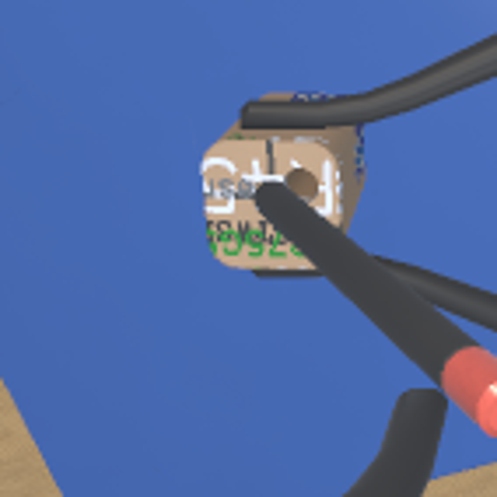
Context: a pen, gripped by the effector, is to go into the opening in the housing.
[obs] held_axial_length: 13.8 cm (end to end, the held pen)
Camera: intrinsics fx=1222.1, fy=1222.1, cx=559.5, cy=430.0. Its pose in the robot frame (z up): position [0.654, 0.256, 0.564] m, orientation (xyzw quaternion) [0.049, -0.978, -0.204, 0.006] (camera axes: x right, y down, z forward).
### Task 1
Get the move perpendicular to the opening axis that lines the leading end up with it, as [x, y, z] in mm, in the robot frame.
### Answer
[-7.7, 2.5, -0.6]
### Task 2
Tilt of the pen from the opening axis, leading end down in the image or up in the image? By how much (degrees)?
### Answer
1° down
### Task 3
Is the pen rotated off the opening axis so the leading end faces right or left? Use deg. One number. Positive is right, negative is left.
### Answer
-21
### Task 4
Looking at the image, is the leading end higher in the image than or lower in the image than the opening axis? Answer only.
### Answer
higher
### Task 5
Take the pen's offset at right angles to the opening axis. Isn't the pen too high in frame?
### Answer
Yes
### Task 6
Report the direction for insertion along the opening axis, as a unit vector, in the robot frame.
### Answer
[0.07, 0.00, -1.00]
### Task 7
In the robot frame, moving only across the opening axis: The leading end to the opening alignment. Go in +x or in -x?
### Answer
-x
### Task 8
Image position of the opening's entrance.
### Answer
(300, 186)
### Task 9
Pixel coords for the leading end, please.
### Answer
(256, 184)
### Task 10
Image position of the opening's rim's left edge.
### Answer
(282, 186)
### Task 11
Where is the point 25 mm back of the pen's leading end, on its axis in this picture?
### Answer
(283, 209)
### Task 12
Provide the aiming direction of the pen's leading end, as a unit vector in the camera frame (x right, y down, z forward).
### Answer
[-0.42, -0.36, 0.83]
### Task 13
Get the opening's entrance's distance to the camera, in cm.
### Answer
28.1 cm
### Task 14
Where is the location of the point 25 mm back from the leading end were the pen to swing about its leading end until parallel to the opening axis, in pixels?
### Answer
(235, 213)
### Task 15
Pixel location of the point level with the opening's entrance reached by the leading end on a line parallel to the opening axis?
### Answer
(265, 172)
